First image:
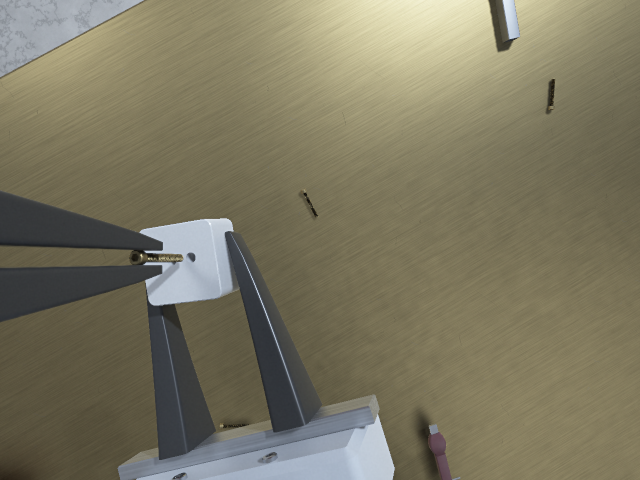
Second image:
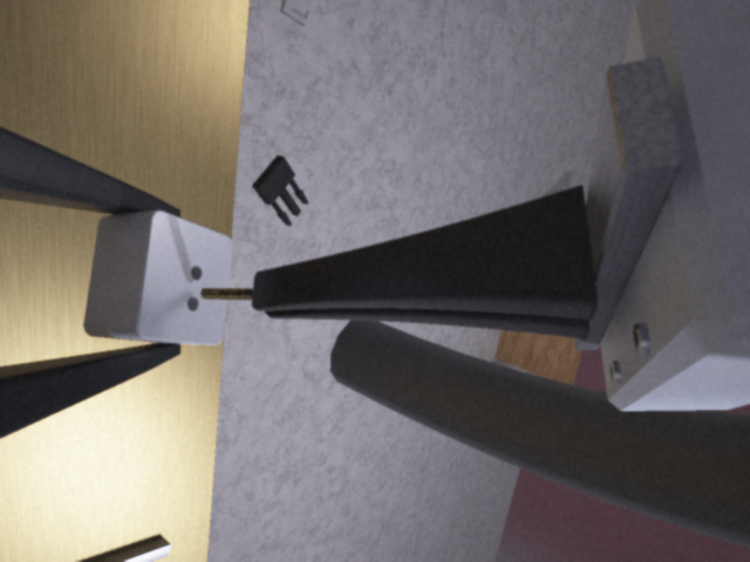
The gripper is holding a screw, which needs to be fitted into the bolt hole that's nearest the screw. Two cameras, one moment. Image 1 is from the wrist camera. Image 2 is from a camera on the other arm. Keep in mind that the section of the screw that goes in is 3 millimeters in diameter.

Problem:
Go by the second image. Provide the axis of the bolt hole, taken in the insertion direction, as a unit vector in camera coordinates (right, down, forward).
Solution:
[-0.91, 0.02, 0.41]
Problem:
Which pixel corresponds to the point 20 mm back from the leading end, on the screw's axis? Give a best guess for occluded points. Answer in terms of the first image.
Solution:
(144, 257)
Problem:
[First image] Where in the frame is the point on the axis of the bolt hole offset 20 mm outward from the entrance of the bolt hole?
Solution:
(157, 263)
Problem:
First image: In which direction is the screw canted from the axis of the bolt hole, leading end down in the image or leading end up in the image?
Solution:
Down
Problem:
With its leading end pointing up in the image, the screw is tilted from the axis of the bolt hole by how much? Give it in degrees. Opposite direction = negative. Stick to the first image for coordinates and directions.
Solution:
-6
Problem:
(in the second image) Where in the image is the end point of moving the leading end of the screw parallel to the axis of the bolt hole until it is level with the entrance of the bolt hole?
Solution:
(195, 293)
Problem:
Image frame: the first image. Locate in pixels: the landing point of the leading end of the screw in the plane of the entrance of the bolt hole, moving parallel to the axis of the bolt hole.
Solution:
(184, 257)
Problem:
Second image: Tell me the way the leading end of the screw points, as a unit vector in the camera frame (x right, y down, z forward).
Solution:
[-0.95, 0.00, 0.32]
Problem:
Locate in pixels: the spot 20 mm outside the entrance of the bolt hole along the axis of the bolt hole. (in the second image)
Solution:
(258, 303)
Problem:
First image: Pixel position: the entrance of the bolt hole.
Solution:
(190, 257)
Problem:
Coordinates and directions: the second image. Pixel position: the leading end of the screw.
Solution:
(203, 293)
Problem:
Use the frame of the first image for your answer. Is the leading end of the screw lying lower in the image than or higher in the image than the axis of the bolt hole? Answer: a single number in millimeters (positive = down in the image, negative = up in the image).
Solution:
-1
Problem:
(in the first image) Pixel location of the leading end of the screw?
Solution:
(180, 258)
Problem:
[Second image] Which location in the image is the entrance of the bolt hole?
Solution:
(193, 303)
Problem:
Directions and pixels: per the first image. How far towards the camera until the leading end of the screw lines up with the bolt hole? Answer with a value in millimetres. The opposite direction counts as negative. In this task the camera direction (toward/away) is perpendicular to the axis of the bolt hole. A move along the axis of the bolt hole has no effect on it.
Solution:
3
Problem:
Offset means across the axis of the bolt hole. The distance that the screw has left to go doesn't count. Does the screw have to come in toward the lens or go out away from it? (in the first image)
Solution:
in
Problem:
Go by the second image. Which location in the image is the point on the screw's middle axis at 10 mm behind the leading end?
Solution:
(238, 294)
